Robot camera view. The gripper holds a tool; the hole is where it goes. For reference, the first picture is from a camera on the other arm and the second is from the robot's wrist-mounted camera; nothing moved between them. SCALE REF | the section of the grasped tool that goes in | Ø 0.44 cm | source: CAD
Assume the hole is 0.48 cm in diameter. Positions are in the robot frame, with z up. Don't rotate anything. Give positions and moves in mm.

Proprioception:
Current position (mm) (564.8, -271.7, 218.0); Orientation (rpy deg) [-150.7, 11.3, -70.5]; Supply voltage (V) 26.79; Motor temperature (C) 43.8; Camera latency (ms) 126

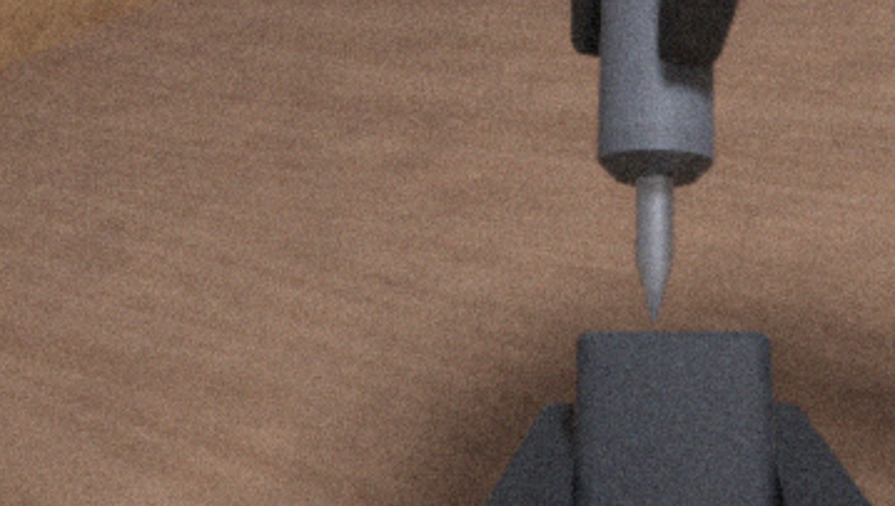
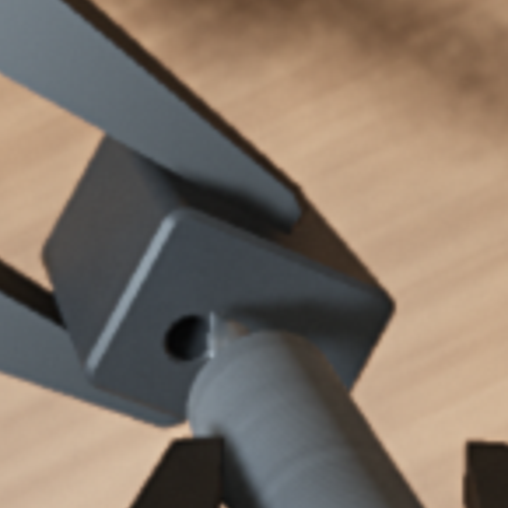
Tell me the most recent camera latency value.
126 ms
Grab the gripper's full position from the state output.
(564.8, -271.7, 218.0)
